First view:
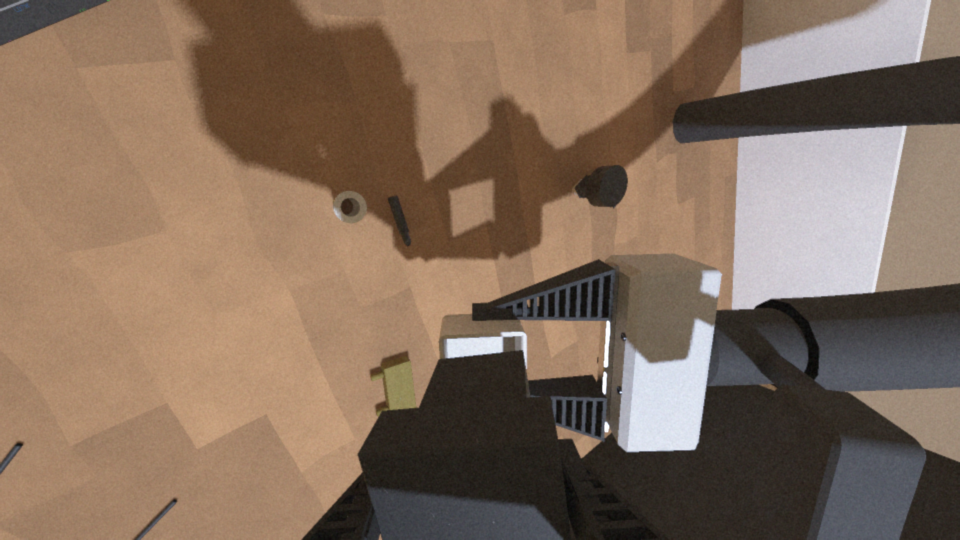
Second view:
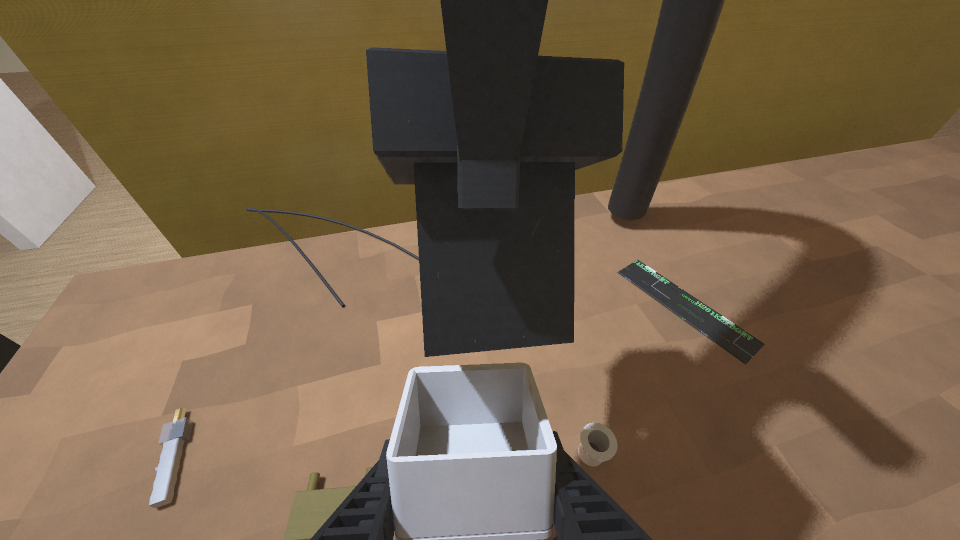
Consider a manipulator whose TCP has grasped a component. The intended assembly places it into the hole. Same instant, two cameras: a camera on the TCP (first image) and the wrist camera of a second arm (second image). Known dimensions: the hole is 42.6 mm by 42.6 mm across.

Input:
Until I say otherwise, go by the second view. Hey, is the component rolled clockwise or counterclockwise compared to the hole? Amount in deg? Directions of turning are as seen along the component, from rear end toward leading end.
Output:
counterclockwise, 8 degrees
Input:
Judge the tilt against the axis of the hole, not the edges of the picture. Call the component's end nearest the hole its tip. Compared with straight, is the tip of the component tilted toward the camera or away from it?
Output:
The tip is tilted 8° toward the camera.
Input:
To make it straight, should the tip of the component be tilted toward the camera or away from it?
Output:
The tip should be tilted 8° away from the camera.
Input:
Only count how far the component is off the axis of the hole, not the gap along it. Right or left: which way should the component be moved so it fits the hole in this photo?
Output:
left
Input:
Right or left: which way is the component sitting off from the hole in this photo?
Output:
right
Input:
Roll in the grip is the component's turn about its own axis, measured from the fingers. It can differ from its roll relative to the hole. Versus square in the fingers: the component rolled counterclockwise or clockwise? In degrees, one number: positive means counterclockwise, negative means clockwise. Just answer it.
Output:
8
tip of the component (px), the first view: [487, 392]
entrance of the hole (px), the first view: [483, 373]
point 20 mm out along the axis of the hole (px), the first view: [486, 394]
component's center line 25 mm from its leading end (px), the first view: [483, 427]
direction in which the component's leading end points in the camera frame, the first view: [0.09, -0.24, 0.97]
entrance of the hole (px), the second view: [470, 402]
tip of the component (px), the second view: [487, 327]
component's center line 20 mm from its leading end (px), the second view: [485, 265]
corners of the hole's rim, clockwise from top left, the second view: [416, 370], [522, 366], [547, 446], [396, 454]
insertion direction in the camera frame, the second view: [0.02, 0.96, 0.27]
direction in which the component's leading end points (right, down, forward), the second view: [0.03, 0.99, 0.14]
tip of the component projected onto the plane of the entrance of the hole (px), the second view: [488, 401]
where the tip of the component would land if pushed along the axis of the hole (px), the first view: [483, 363]
